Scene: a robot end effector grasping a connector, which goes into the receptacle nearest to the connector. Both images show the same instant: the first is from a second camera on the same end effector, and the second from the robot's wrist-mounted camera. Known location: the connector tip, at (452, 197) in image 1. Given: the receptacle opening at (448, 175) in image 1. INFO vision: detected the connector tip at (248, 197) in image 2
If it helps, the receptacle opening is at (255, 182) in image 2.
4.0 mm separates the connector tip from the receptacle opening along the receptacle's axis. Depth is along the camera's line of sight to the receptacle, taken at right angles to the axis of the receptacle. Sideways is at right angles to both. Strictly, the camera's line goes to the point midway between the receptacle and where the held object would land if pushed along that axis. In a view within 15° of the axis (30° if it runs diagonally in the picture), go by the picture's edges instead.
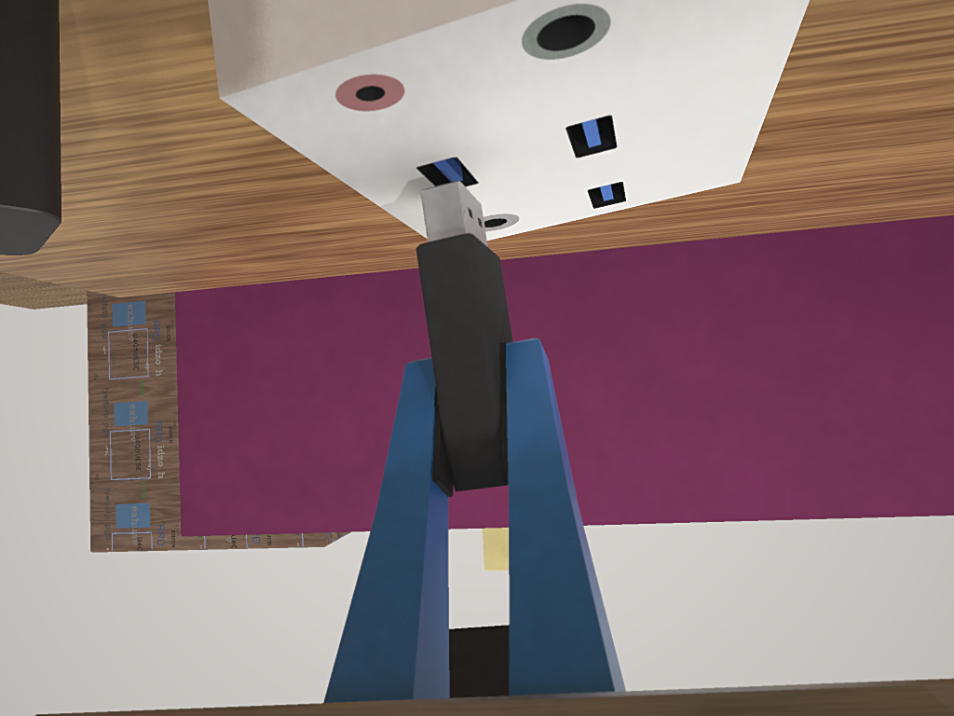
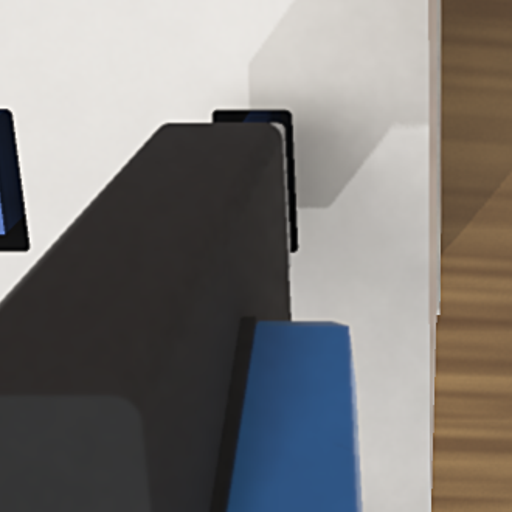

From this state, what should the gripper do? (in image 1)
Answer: It's lined up and straight, so guide it straight in.
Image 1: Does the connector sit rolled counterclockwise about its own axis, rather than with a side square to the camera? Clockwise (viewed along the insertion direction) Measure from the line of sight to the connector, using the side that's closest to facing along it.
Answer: Yes
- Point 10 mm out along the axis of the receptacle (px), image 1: (457, 229)
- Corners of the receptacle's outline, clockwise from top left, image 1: (415, 167), (456, 156), (479, 183), (442, 192)
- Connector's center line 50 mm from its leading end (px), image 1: (494, 479)
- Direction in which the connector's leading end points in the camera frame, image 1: [-0.15, -0.98, 0.10]
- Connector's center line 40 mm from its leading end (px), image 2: (121, 445)
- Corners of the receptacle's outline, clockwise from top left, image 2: (211, 109), (292, 109), (298, 253), (221, 252)
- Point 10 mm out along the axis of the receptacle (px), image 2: (235, 221)
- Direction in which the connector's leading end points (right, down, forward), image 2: [-0.01, -0.32, 0.95]
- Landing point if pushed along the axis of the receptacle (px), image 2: (255, 182)
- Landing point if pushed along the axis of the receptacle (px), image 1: (448, 175)
